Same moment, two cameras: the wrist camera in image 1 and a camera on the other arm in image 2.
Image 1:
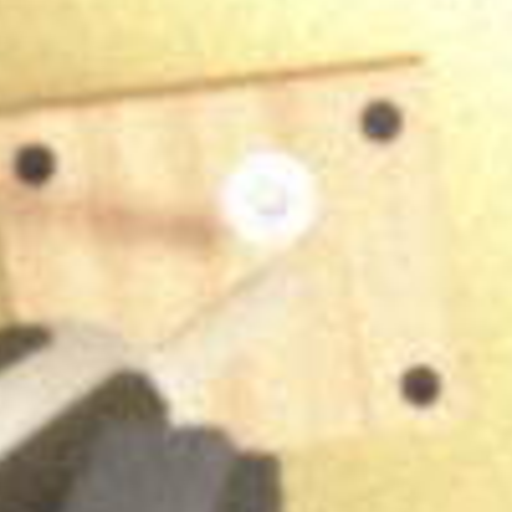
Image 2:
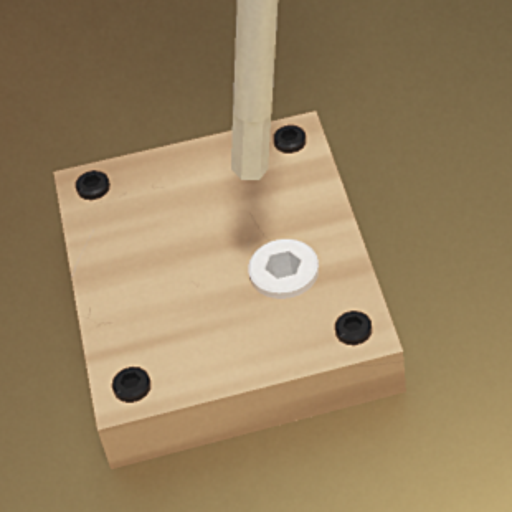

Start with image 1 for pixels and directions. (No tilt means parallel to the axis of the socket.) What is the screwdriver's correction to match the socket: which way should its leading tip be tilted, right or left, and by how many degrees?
Left, 7 degrees

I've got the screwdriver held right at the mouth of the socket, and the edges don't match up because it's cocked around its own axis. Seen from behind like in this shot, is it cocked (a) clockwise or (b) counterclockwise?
a

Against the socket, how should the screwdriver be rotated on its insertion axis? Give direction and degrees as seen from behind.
Anticlockwise 7°

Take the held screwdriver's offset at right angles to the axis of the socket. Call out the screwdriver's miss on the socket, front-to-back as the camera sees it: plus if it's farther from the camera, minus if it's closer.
+1.3 mm

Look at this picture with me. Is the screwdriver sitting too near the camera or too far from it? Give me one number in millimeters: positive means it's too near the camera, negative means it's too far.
-1.3 mm

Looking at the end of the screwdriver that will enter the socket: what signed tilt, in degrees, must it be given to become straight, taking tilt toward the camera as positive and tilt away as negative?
8°

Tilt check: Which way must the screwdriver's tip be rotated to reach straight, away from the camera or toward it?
The tip must be rotated 8° toward the camera.
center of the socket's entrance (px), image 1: (268, 199)
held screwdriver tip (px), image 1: (280, 280)
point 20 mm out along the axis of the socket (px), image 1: (251, 250)
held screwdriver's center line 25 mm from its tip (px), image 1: (233, 318)
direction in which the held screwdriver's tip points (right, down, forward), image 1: [0.00, 0.04, 1.00]
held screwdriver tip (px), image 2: (249, 171)
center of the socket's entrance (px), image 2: (282, 263)
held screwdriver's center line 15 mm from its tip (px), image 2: (253, 78)
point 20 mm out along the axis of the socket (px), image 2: (267, 166)
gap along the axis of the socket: 22.6 mm
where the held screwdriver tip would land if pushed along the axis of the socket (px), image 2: (268, 282)
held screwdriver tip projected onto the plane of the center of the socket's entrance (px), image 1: (296, 219)

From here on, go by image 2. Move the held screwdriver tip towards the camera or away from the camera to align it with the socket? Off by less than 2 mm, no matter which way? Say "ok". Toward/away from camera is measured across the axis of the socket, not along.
away

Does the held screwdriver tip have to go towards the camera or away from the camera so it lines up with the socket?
away
